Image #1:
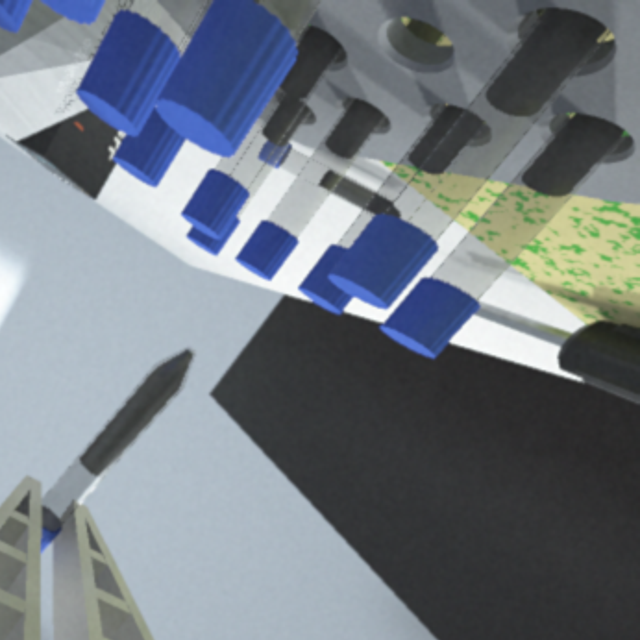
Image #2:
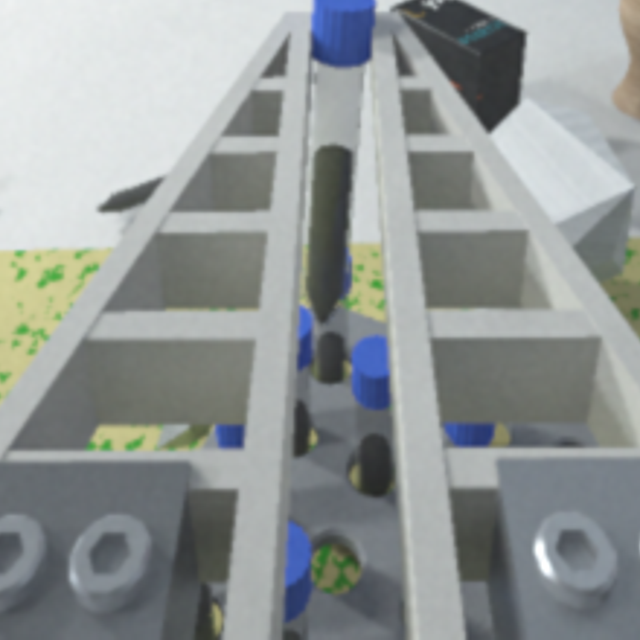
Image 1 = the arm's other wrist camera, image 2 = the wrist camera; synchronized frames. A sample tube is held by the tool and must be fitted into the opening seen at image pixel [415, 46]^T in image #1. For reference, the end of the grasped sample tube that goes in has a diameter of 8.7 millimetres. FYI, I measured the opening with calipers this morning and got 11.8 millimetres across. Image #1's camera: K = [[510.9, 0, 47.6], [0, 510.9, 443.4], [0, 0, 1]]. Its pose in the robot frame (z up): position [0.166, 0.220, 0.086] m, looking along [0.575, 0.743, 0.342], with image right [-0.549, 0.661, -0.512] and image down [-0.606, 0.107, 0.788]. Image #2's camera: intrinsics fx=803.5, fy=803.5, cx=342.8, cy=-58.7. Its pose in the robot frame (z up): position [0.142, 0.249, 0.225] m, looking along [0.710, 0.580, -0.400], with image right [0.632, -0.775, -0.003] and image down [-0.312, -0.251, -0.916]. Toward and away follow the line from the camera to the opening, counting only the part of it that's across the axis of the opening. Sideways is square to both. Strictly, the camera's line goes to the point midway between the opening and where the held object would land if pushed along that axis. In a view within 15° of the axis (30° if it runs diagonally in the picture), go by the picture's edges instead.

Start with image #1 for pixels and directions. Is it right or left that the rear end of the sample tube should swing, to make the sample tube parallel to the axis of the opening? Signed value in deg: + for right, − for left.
5
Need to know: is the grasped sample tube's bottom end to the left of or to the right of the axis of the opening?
Left
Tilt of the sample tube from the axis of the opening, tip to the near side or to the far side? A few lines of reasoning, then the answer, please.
If it were straight, the sample tube would be seen about 93° from end-on
It's seen about 96° from end-on
Its rear end leans 96 - 93 = 3° to the far side, so its tip points to the near side
Answer: Near side
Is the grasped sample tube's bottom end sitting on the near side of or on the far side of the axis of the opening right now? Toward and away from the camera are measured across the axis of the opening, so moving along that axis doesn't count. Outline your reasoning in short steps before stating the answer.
Image #1: tip at [192, 349], opening at [415, 46]
Image #2: tip at [322, 323], opening at [335, 561]
Let g be the gap along the axis, d the offset away from image #1's camera, and s the offset to the right in image #1
s ≈ -0.9 mm
In image #1 it looks 59.2 mm out along the axis: 0.9 g + 0.44 d = 59.2
In image #2 it looks 37.1 mm out along the axis: 0.48 g + 0.83 d - 0.29 s = 37.1
Solving: g = 61.5 mm, d = 8.8 mm
Answer: Far side
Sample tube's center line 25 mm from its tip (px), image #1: [123, 428]
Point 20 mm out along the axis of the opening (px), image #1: [332, 161]
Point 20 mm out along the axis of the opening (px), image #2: [334, 502]
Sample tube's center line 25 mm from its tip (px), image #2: [329, 217]
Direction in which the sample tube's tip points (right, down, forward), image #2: [-0.06, 0.95, 0.31]
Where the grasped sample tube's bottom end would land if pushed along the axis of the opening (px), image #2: [325, 519]
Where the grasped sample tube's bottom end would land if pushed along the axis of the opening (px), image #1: [393, 68]
